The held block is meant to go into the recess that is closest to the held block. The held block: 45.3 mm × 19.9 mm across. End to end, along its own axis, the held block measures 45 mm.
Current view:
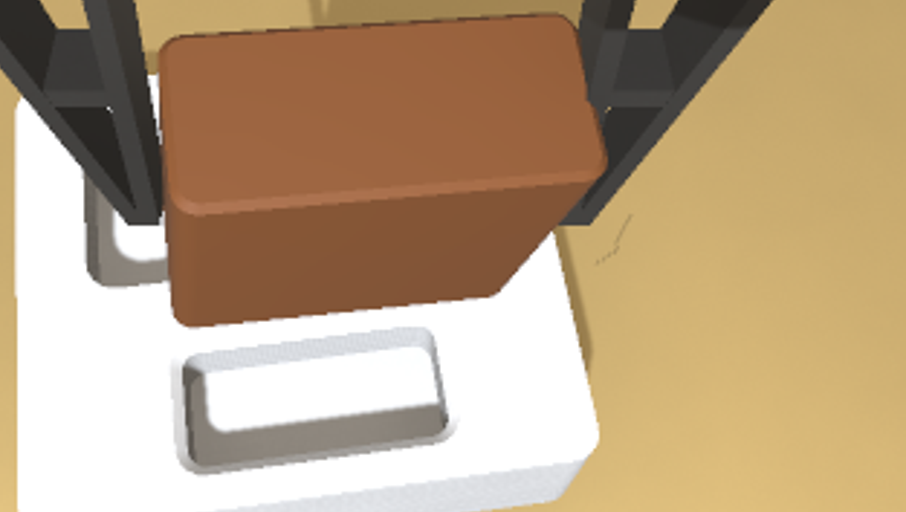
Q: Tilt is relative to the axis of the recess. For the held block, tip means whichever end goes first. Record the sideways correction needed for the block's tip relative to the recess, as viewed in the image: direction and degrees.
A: Right, 7°

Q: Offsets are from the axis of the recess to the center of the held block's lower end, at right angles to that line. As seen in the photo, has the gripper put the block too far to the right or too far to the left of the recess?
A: It has put it too far to the right.

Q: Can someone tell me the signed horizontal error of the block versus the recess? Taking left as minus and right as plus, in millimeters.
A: +4.9 mm

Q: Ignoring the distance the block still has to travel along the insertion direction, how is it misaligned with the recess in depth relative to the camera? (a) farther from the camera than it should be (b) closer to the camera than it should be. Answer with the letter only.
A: a

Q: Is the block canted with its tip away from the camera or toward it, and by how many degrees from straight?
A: Tip away from the camera, 6°

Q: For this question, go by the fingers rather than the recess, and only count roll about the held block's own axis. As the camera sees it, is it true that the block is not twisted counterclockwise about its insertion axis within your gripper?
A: No

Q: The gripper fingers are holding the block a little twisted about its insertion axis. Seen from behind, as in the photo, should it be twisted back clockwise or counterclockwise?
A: Clockwise
